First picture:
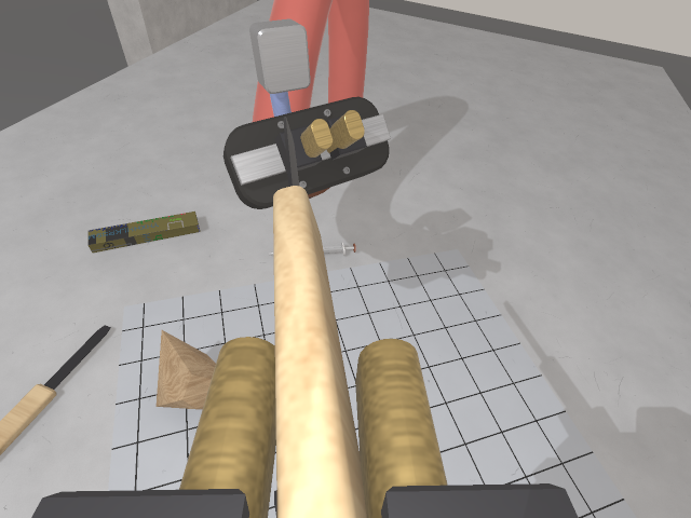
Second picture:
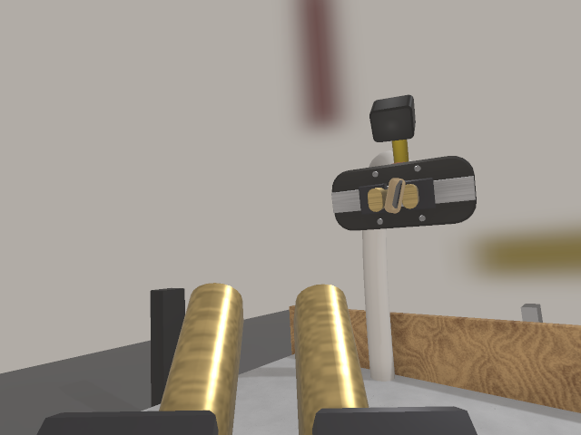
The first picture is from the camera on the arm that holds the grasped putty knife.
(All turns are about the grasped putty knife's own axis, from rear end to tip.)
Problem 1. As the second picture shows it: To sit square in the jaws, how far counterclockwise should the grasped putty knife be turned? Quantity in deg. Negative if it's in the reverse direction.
16
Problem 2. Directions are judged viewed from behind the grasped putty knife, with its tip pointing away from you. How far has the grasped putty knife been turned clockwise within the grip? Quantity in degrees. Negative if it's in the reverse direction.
-16
